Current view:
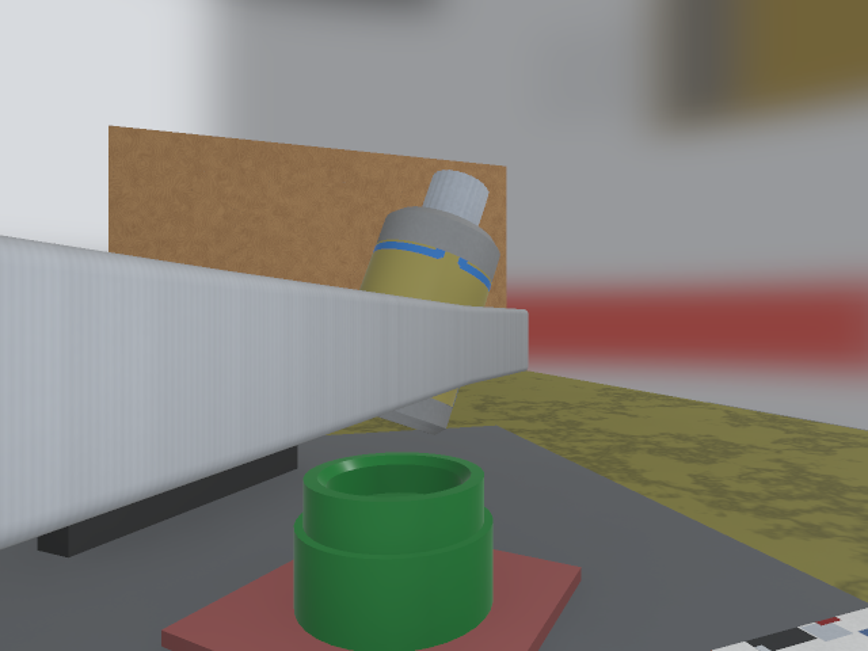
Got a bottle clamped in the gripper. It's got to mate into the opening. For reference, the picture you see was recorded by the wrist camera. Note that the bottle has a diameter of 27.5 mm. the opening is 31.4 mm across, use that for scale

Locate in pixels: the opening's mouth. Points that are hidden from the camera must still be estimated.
[395, 473]

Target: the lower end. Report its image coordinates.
[382, 418]

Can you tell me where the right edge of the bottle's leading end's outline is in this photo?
[434, 435]

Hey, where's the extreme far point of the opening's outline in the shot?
[394, 456]

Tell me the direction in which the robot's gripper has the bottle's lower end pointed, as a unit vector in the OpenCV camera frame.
[-0.30, 0.93, -0.20]

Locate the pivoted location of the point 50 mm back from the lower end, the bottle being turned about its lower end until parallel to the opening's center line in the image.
[382, 185]

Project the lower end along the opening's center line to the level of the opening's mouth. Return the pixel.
[382, 486]

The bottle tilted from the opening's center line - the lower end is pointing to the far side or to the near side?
near side

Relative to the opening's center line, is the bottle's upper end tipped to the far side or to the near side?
far side

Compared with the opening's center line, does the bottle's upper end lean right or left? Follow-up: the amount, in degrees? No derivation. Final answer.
right, 19°

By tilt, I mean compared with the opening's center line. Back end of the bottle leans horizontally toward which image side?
Right

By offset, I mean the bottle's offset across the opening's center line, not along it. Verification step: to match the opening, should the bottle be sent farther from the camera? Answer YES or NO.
YES

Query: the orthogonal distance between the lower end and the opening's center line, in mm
10.5 mm
